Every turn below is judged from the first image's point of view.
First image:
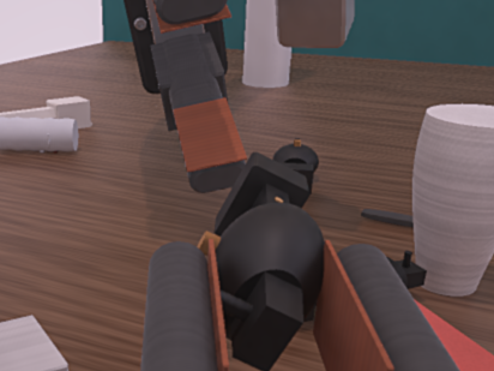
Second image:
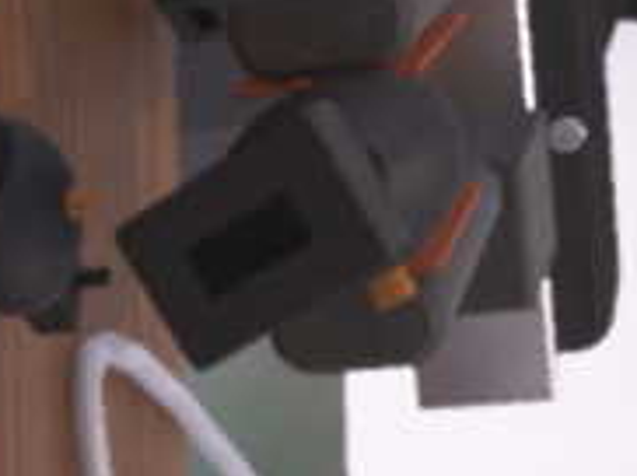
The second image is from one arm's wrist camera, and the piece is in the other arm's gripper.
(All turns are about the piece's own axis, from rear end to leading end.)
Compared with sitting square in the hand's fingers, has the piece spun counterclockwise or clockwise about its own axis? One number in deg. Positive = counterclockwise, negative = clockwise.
-24.9
